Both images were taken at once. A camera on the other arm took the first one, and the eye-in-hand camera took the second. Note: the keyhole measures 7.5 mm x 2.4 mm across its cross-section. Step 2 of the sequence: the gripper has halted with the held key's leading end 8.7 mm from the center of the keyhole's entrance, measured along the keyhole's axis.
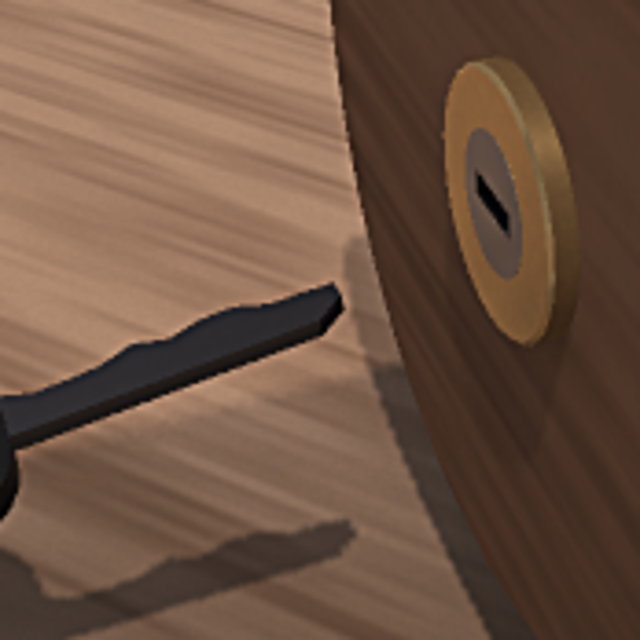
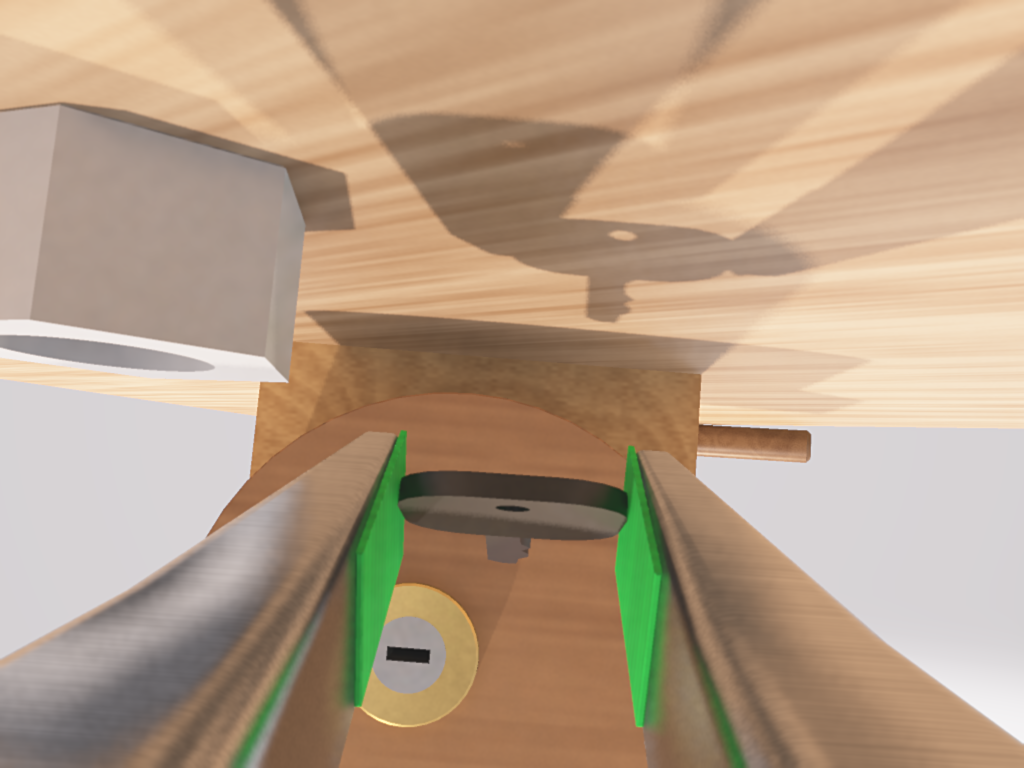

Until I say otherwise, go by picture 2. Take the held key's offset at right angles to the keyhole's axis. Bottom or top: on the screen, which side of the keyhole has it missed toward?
top
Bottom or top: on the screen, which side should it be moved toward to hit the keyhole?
bottom
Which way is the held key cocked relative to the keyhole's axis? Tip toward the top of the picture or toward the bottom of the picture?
Down
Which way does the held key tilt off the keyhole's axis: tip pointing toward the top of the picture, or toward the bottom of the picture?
Down
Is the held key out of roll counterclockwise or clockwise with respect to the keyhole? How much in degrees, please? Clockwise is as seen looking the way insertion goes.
1° counterclockwise
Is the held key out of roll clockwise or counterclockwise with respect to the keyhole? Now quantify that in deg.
1° counterclockwise
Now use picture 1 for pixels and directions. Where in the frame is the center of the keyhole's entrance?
(492, 203)
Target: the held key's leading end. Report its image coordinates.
(339, 296)
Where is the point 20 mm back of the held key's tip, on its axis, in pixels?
(135, 372)
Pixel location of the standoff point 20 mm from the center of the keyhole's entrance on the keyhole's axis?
(263, 250)
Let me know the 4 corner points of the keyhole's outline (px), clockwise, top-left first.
(476, 169), (510, 215), (509, 239), (476, 192)
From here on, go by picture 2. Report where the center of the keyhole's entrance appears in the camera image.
(408, 654)
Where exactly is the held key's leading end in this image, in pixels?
(509, 557)
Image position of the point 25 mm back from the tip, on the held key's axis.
(510, 534)
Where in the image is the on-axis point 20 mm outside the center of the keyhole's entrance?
(395, 674)
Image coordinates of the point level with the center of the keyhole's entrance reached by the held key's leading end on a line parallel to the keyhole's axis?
(509, 555)
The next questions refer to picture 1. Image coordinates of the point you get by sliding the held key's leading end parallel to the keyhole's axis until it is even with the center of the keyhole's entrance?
(427, 277)
